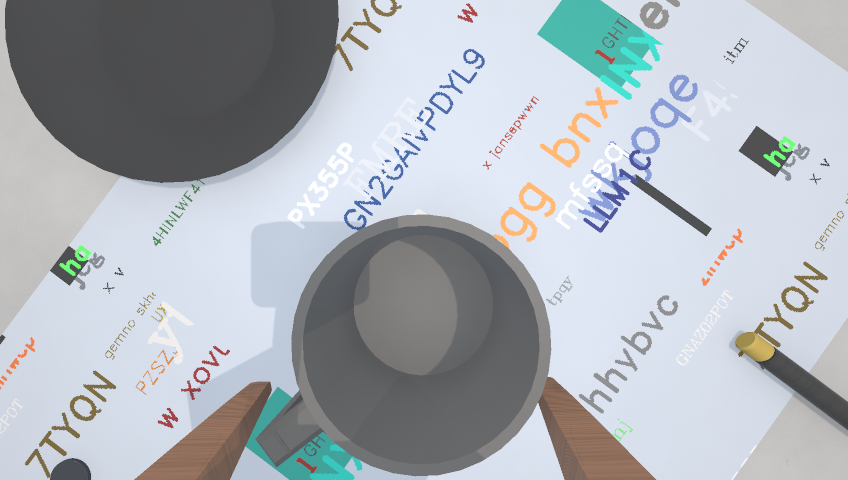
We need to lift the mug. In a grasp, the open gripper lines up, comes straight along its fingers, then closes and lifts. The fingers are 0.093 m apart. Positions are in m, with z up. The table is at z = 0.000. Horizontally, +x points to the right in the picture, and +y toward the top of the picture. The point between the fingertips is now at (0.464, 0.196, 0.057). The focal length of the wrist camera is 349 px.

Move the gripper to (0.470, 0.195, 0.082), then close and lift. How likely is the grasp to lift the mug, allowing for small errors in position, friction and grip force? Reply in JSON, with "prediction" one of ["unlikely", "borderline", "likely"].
{"prediction": "unlikely"}

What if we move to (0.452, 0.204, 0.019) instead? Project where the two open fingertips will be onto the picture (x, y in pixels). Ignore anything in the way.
(282, 336) and (482, 333)

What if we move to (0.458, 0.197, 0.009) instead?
(303, 345) and (491, 341)

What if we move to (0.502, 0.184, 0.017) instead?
(389, 378) and (588, 375)
